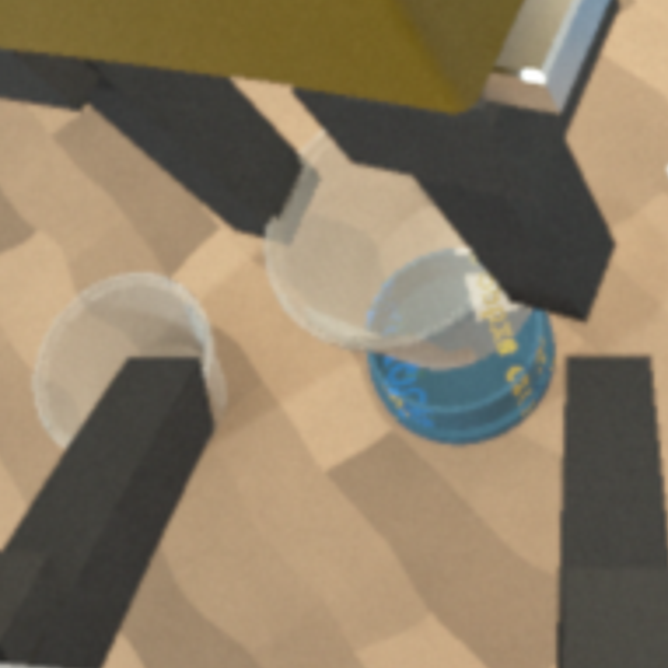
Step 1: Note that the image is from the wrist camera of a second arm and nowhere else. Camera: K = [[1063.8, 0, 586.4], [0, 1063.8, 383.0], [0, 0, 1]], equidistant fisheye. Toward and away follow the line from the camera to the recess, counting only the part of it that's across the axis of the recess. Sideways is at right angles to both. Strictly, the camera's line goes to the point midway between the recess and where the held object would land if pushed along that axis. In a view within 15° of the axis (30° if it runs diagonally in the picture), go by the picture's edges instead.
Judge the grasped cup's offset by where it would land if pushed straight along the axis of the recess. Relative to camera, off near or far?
Near
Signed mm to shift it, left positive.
3.1 mm
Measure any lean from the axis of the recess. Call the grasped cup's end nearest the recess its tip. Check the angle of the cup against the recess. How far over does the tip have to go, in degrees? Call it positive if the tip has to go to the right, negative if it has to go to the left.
-12°
